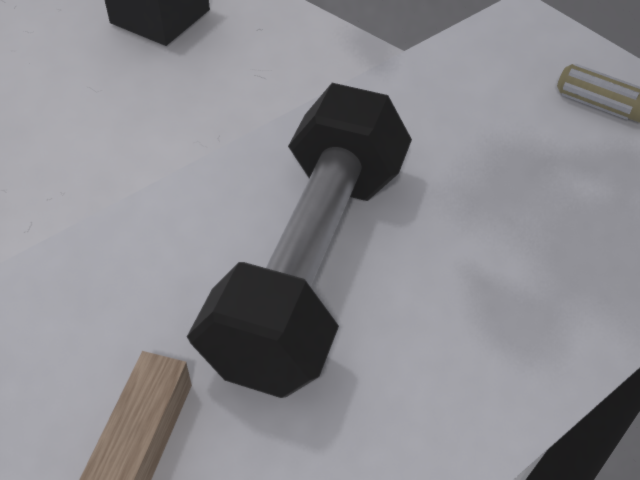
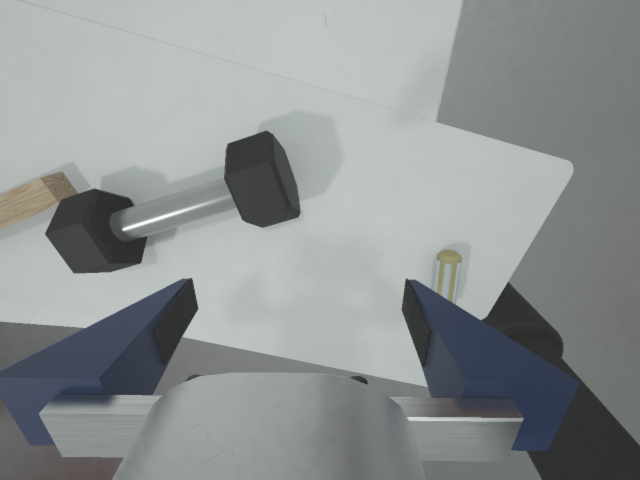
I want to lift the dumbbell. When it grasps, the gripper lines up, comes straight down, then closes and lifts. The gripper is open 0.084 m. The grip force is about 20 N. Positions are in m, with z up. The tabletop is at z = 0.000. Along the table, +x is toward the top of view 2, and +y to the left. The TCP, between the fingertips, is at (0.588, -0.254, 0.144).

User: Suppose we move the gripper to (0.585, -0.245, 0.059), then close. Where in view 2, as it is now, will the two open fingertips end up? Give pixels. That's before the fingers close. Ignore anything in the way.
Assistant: (231, 222) and (359, 223)

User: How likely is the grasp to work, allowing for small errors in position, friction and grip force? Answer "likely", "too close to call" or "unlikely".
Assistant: unlikely
